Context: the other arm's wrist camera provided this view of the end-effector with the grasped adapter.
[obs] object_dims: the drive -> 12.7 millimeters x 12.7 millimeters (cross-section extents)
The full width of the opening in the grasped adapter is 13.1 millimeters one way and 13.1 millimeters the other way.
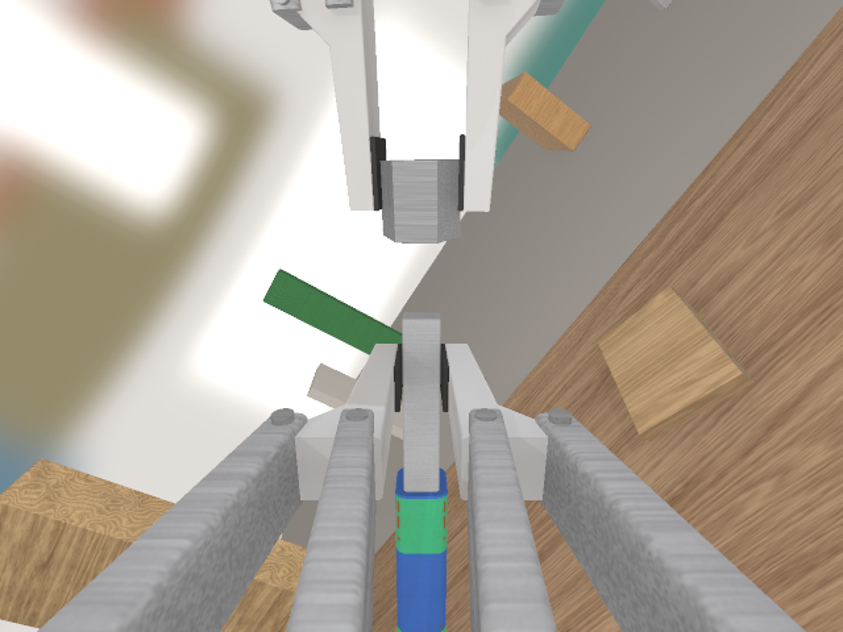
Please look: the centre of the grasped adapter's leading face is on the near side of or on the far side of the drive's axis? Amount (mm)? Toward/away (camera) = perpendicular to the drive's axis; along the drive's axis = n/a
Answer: Can't tell exactly from this view: probably between 2.0 mm to the near side and 8.0 mm to the far side. A closer look or another angle would help.

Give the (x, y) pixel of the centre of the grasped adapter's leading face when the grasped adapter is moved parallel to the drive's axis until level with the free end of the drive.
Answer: [421, 315]

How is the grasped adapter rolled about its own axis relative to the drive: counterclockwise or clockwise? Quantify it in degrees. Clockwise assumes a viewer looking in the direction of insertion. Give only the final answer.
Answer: 8° clockwise

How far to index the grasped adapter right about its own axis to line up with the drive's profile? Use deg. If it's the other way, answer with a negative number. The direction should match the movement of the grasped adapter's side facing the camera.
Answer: 8

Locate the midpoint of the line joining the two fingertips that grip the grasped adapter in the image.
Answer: [421, 208]

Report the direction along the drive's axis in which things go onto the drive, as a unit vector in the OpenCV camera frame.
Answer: [0.00, 0.98, 0.20]

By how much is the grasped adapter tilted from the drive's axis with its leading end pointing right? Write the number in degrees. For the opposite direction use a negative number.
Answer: 1

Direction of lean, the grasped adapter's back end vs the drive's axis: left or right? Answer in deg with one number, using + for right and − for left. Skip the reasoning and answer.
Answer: -1

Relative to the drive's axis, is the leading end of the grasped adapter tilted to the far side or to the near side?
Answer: far side

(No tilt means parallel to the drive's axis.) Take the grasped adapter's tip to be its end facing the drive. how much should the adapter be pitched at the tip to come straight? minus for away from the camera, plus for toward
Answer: +11°

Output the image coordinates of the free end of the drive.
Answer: [421, 315]

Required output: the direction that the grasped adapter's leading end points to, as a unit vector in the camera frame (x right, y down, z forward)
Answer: [0.01, 0.92, 0.39]

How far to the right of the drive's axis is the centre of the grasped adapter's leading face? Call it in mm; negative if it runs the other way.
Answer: -0.1

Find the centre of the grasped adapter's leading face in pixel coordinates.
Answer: [421, 236]

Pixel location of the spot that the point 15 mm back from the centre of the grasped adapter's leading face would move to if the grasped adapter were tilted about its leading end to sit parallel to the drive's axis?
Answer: [421, 188]

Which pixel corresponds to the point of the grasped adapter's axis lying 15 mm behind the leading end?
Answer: [420, 188]
